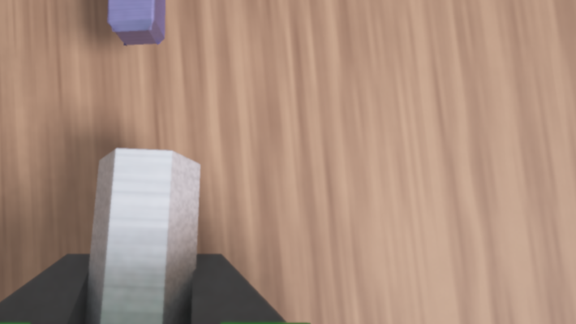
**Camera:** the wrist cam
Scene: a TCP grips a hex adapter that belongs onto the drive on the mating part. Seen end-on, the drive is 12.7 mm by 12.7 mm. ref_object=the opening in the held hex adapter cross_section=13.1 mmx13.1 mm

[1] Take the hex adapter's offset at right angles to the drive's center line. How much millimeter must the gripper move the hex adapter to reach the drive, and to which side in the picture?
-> 4 mm to the left
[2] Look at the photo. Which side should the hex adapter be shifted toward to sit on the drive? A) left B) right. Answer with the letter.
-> A
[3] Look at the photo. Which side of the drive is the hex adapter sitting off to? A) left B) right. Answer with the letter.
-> B
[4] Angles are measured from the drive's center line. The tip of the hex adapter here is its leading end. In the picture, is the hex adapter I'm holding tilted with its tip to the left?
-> No
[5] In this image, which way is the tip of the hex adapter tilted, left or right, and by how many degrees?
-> Right, 3 degrees
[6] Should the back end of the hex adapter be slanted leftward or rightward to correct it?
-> It should be slanted rightward.
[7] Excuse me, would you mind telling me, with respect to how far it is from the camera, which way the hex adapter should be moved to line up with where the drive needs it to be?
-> Farther from the camera
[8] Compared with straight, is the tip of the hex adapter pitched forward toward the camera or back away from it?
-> The tip is pitched back away from the camera.
